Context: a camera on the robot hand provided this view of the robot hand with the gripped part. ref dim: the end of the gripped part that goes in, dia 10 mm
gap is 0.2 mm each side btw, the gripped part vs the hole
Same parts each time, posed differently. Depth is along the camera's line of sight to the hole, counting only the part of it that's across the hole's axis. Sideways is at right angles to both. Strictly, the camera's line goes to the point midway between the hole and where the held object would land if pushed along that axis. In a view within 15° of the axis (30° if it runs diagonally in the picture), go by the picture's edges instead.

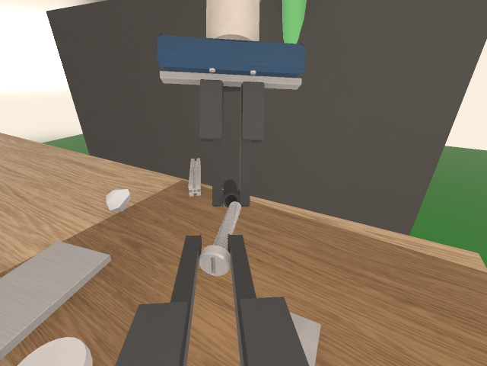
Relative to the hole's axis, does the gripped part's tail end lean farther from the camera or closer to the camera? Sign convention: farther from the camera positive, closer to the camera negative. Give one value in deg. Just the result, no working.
12
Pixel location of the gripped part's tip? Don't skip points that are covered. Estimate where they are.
(235, 206)
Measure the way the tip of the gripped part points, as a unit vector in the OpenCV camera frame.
[0.18, -0.47, 0.87]

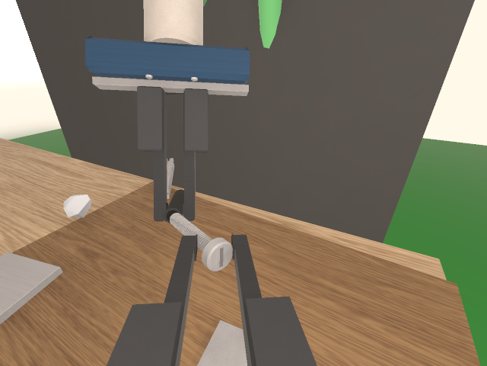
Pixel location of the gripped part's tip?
(175, 218)
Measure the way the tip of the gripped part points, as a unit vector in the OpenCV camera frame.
[-0.65, -0.26, 0.72]

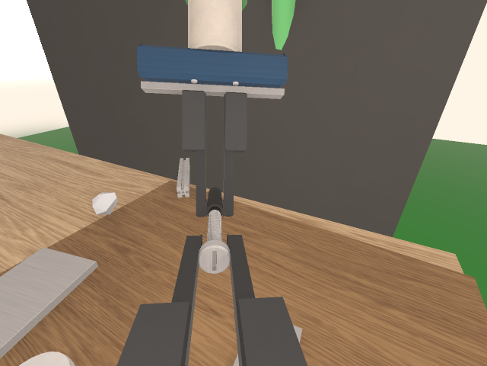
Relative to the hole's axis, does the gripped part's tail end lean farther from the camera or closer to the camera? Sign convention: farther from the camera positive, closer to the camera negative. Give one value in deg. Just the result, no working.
0
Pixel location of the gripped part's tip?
(214, 215)
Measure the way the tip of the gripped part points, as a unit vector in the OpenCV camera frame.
[-0.11, -0.29, 0.95]

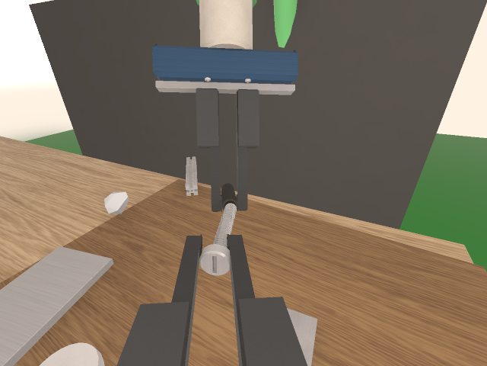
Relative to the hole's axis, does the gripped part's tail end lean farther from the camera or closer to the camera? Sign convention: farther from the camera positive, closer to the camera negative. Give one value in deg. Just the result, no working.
7
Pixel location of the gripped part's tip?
(230, 208)
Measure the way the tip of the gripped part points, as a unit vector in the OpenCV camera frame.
[0.10, -0.43, 0.90]

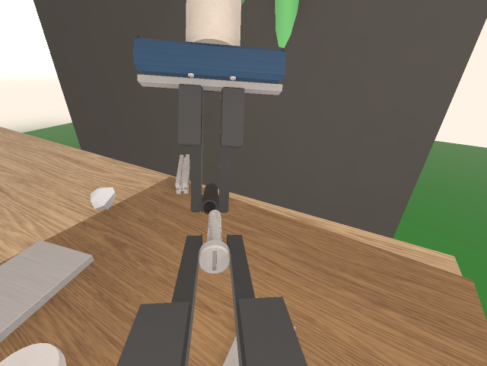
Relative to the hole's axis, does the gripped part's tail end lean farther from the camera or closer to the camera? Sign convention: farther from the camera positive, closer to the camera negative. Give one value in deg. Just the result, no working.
0
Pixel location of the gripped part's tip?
(214, 215)
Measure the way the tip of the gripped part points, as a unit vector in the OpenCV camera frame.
[-0.11, -0.29, 0.95]
